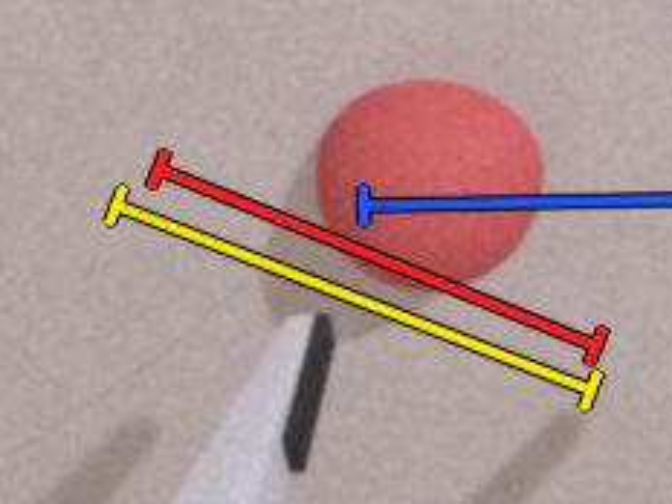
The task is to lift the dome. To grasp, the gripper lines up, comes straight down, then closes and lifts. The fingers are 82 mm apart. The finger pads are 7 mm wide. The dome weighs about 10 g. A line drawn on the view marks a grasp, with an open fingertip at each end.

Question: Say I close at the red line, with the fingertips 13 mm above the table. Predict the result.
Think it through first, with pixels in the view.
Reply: Open fingertips: (158, 169) and (596, 346)
Way in: clear.
The fingers overlap it by 6 mm from their tips.
They meet a corner or a slope.
That's too steep for friction to hold.
Answer: It slips out of the fingers as they lift.
